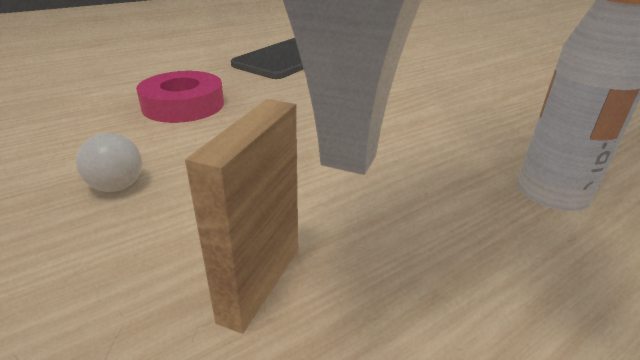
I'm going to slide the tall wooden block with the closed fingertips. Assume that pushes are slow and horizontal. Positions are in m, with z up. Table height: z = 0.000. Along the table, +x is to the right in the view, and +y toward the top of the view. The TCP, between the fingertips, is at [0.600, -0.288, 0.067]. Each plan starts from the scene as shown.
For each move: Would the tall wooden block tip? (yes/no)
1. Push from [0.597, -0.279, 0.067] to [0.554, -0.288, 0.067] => yes
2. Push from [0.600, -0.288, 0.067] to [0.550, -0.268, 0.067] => yes
